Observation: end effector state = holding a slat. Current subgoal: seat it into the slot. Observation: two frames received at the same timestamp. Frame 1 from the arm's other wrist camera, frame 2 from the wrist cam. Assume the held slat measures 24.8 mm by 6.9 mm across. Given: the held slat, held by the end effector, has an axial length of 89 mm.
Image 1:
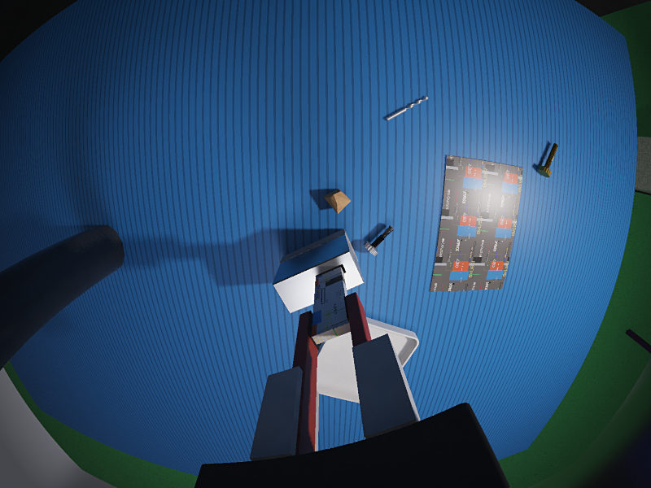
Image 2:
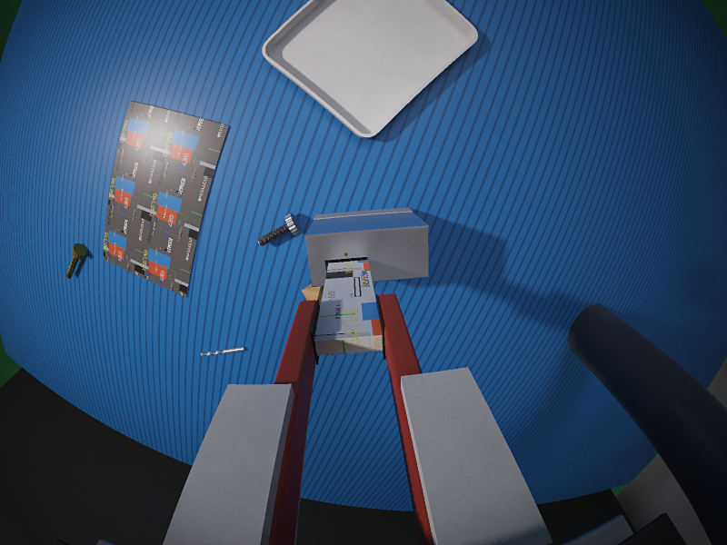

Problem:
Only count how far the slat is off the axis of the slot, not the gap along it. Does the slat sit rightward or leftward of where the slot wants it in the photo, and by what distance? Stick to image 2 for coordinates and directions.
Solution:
Rightward, 1 mm
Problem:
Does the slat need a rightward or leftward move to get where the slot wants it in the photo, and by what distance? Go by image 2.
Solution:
Leftward, 1 mm
